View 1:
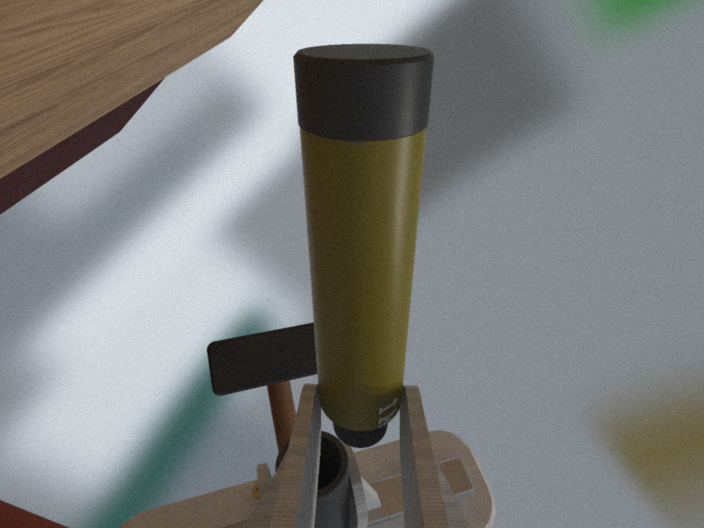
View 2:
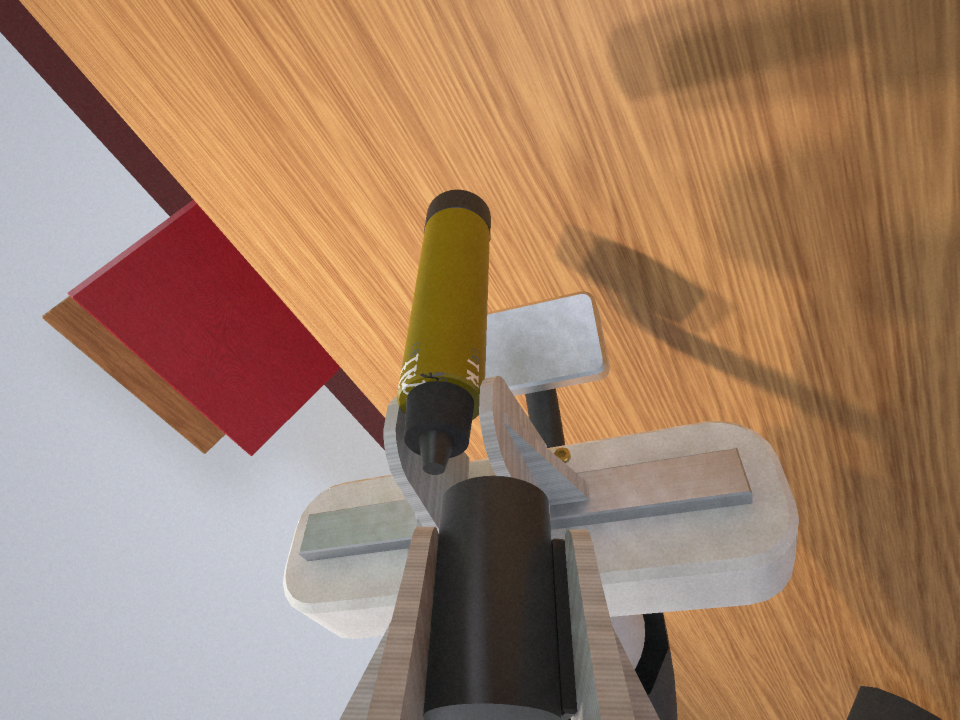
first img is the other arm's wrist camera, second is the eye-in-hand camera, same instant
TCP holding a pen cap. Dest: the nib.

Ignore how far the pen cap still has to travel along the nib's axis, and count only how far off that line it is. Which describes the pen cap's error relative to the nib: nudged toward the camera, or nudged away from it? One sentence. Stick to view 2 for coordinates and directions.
It's nudged toward the camera.

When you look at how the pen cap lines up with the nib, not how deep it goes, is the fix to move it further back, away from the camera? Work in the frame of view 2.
Yes
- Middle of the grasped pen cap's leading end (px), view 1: (312, 461)
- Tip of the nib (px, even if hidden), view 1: (360, 439)
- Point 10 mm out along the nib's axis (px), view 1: (359, 462)
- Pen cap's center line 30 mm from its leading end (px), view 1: (317, 517)
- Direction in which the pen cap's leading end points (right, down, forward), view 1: [-0.01, -0.84, -0.55]
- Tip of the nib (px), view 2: (433, 468)
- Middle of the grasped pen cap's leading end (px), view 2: (495, 503)
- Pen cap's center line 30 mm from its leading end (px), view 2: (492, 684)
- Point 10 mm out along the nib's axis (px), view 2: (429, 514)
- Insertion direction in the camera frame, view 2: [0.03, -0.73, 0.68]
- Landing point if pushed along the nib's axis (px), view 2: (495, 459)
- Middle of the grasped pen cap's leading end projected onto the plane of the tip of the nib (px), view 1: (309, 440)
